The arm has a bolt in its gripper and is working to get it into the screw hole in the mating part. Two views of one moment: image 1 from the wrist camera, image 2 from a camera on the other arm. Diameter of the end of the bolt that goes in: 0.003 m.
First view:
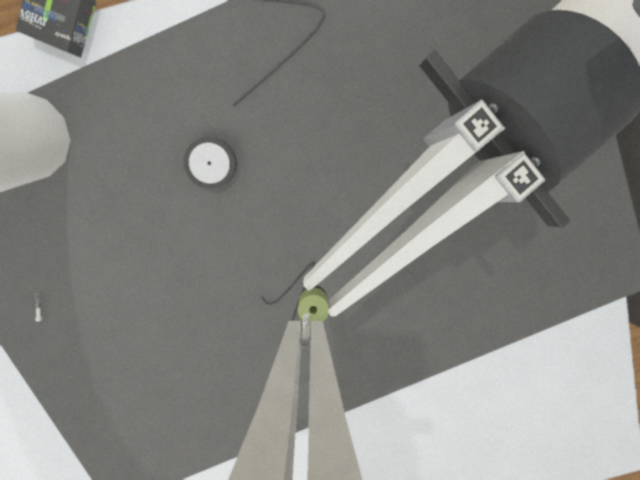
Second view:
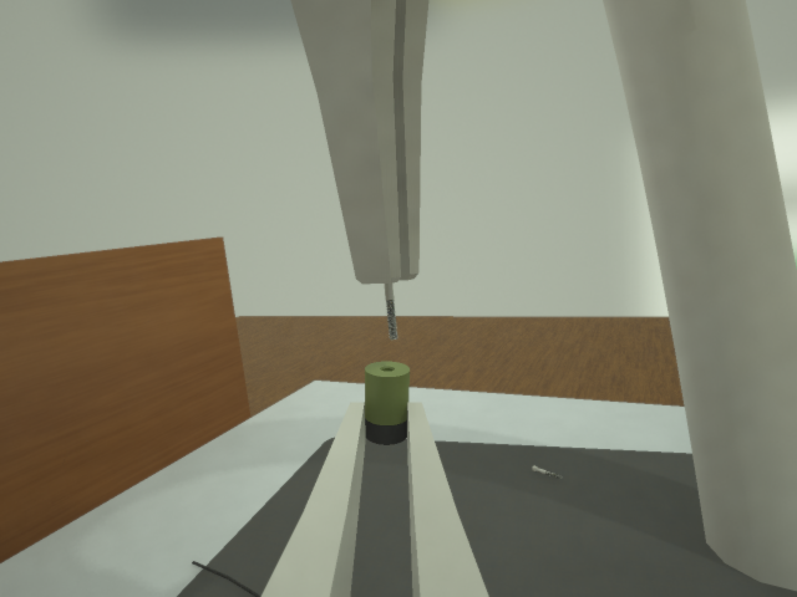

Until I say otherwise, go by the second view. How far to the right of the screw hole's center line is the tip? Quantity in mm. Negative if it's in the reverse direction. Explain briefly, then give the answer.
Tip at (393, 339), screw hole at (387, 368)
Gap along the axis ≈ 9.8 mm
Pushed straight in, it lands at (393, 366)
Its miss has a component of 5.6 px right
Scale that way ≈ 2.95 px/mm
Offset = 5.6 / 2.95 = 1.9 mm
Final answer: 1.9
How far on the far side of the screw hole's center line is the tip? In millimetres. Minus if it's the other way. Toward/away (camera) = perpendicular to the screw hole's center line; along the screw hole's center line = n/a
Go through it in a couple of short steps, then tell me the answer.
The second view: tip at (393, 339), screw hole at (387, 368)
The first view: tip at (306, 316), screw hole at (313, 310)
Let g be the gap along the axis, d the offset away from the second view's camera, and s the offset to the right in the second view
s ≈ 1.9 mm
In the second view it looks 10.0 mm out along the axis: 0.94 g + 0.34 d = 10.0
In the first view it looks -3.0 mm across the axis (right is positive): -0.74 d - 0.67 s = -3.0
Solving: g = 9.8 mm, d = 2.3 mm
Final answer: 2.3
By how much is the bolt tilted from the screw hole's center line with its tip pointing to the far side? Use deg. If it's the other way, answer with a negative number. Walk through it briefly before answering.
If it were straight, the bolt would be seen about 73° from end-on
It's seen about 79° from end-on
Its rear end leans 79 - 73 = 6° to the far side, so its tip points to the near side
Final answer: -6
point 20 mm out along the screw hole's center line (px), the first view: (313, 322)
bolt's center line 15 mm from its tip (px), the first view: (306, 331)
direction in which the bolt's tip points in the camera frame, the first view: [-0.01, -0.25, 0.97]
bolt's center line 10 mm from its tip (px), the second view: (390, 309)
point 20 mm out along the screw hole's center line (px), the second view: (388, 311)
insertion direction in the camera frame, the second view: [-0.02, 0.98, 0.20]
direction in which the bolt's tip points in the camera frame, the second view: [0.09, 0.99, 0.10]
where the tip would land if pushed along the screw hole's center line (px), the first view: (307, 310)
